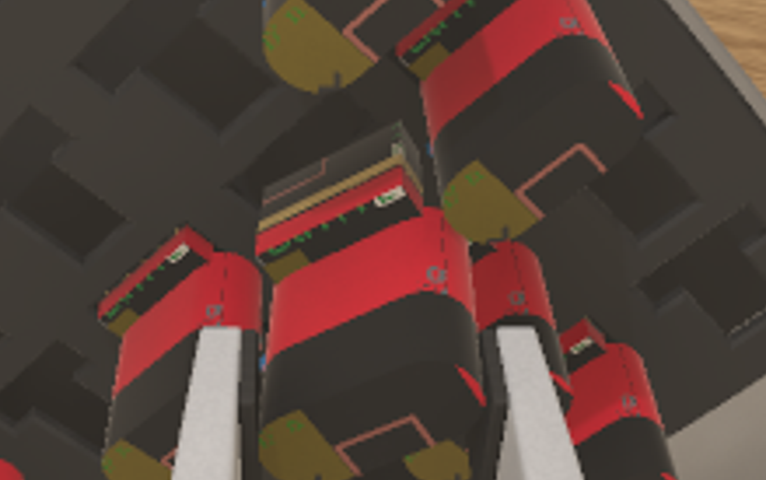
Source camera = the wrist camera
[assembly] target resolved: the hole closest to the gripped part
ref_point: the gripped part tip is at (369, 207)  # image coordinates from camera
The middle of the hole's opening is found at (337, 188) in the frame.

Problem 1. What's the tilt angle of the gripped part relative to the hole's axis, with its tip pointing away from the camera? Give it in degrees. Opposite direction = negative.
1

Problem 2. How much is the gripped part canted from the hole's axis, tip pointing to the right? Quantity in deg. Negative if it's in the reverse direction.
3

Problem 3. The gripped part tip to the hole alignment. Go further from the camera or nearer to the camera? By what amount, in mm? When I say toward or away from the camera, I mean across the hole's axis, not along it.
2.9 mm further

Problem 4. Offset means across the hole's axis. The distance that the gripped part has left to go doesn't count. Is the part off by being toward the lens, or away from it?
Toward the lens, 2.9 mm.

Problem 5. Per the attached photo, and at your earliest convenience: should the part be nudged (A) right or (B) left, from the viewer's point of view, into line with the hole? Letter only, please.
B

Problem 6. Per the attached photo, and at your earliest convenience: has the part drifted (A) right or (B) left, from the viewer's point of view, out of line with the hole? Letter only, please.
A

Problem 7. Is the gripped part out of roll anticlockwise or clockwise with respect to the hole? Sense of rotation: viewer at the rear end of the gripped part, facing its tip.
Clockwise

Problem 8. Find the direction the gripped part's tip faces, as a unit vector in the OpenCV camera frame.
[0.05, -0.64, 0.76]

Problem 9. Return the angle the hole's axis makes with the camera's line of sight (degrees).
33

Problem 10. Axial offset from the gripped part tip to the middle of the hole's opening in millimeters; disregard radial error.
10.8 mm

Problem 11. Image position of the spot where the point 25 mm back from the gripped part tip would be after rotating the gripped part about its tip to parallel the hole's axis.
(377, 302)

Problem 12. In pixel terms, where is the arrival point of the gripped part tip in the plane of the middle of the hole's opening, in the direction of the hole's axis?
(366, 172)
